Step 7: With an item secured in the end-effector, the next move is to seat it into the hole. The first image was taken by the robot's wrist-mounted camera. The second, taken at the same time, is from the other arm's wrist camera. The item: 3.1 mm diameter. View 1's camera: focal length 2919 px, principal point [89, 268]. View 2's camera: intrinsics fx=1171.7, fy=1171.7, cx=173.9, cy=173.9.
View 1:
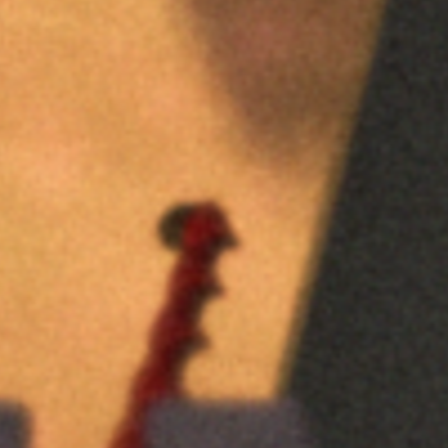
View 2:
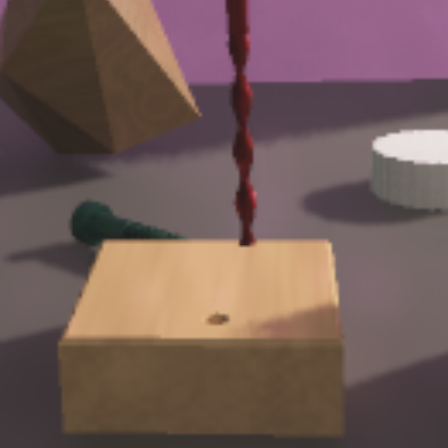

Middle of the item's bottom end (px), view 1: [217, 223]
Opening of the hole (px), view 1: [189, 234]
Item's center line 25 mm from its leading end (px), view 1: [162, 394]
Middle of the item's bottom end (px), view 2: [247, 244]
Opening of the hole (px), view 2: [216, 319]
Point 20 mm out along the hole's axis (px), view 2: [214, 191]
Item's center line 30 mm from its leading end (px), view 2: [238, 39]
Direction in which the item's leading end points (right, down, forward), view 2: [0.05, 0.98, 0.19]
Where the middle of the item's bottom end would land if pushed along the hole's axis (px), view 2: [248, 321]
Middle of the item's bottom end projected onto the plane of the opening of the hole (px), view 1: [219, 160]
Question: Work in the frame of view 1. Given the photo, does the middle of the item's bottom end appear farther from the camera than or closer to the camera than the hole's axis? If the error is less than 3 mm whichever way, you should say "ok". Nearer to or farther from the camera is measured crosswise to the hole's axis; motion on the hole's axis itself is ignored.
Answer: Closer
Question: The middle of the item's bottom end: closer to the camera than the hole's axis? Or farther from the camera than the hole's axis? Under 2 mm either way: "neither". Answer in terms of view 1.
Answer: Closer
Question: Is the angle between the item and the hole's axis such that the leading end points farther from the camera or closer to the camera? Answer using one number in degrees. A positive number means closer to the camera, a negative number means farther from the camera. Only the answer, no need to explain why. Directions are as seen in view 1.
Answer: 1
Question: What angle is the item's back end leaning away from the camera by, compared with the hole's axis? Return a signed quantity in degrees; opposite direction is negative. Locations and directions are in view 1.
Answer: 1
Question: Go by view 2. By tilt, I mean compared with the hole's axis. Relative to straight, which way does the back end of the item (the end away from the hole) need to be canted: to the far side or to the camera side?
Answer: Camera side
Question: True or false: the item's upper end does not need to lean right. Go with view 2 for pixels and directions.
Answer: false
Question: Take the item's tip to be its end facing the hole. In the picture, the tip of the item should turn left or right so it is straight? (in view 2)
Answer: left
